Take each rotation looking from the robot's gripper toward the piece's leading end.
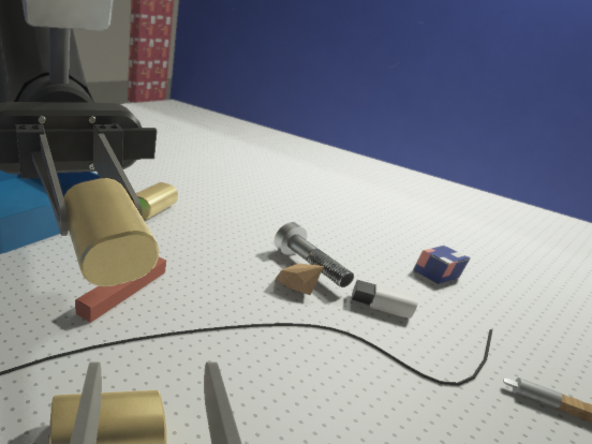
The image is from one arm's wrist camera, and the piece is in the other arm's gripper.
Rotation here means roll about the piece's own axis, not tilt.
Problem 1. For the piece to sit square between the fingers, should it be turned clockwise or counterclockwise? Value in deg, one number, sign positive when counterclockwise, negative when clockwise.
+10
